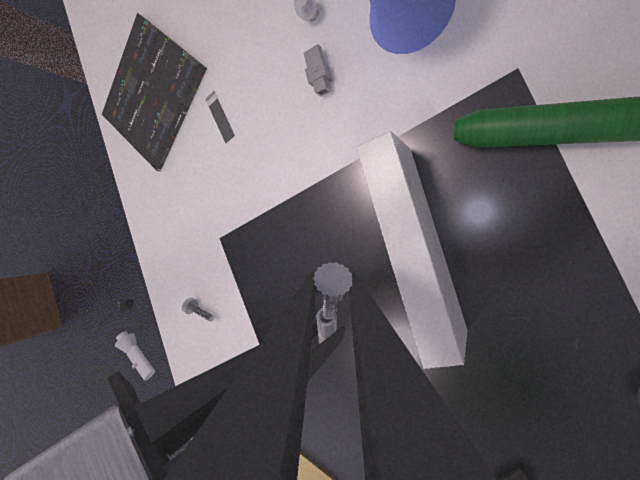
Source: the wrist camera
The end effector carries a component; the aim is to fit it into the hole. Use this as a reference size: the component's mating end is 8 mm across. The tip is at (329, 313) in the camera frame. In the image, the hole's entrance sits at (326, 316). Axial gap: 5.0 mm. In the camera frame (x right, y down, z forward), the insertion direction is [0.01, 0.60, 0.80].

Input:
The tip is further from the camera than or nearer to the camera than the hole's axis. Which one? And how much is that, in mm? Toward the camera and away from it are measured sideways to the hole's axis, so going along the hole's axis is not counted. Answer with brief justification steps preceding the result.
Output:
Tip at (329, 313), hole at (326, 316)
Gap along the axis ≈ 5.0 mm
Pushed straight in, it lands at (329, 316)
Its miss has a component of 0.7 px nearer to the camera
Scale that way ≈ 1.59 px/mm
Offset = 0.7 / 1.59 = 0.4 mm
Answer: nearer, 0.4 mm
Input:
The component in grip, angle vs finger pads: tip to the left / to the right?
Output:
left
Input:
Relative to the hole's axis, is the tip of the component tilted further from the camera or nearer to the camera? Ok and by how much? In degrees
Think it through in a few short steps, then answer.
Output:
If it were straight, the component would be seen about 24° from end-on
It's seen about 25° from end-on
Its rear end leans 25 - 24 = 1° further from the camera, so its tip points nearer to the camera
Answer: nearer, 1°
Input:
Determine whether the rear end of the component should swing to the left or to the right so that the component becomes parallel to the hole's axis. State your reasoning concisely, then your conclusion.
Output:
Tip at (329, 313)
30 mm back along its center line: (332, 288)
If it were straight, that would be at (328, 288)
The difference has a component of 3.4 px to the right
At about 1.99 px/mm, that's 3.4 / 1.99 = 1.7 mm
Its rear end leans asin(1.7 / 30) = 3° that way, so its tip points to the left
Answer: left
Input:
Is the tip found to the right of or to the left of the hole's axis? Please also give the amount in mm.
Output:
right, 1.5 mm
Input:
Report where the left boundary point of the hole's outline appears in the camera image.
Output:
(319, 316)
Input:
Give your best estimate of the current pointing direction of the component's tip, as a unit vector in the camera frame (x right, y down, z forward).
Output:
[-0.04, 0.60, 0.80]
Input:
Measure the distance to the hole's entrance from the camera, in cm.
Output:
19.4 cm
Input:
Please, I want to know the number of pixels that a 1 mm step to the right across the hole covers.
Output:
1.7
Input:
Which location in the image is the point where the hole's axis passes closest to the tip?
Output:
(326, 312)
